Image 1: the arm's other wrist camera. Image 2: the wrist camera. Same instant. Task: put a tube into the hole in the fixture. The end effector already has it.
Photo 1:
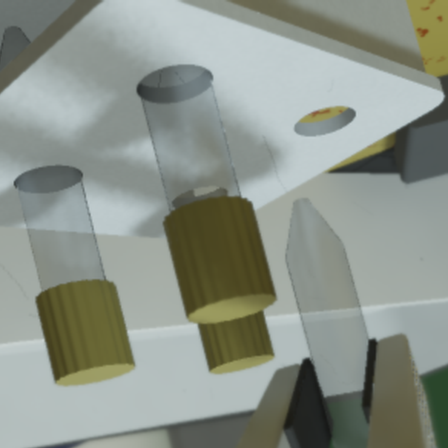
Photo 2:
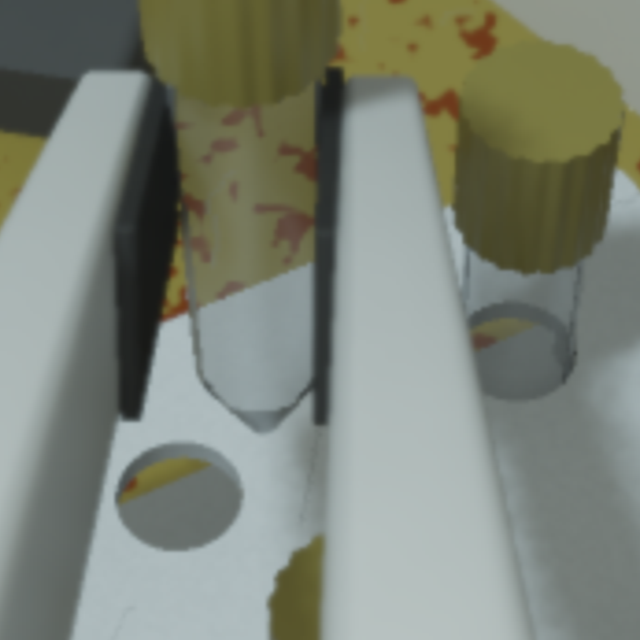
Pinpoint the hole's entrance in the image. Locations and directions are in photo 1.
[324, 121]
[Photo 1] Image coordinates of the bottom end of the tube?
[300, 200]
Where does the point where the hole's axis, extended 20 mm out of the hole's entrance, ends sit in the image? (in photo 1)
[357, 243]
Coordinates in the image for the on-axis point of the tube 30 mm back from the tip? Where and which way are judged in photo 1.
[350, 386]
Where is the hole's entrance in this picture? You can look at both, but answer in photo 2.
[179, 495]
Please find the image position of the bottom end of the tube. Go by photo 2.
[263, 421]
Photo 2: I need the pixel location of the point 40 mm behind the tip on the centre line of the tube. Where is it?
[243, 53]
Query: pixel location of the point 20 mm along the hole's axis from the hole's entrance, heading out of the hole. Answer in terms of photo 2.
[163, 345]
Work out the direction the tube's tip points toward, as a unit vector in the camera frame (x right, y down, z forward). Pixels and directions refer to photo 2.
[0.02, 0.62, 0.79]
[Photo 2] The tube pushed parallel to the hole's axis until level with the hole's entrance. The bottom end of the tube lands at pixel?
[266, 499]
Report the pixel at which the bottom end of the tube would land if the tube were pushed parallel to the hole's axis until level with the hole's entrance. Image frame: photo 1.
[283, 135]
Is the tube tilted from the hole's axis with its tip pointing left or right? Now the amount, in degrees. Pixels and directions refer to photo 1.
0 degrees
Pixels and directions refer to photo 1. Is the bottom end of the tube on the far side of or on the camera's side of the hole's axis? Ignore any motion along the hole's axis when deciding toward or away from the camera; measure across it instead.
far side
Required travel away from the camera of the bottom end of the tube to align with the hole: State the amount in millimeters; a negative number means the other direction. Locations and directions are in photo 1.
-0.8
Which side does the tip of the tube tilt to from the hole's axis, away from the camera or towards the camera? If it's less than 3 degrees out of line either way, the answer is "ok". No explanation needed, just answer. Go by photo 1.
ok
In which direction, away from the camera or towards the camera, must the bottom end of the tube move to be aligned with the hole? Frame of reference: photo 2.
away
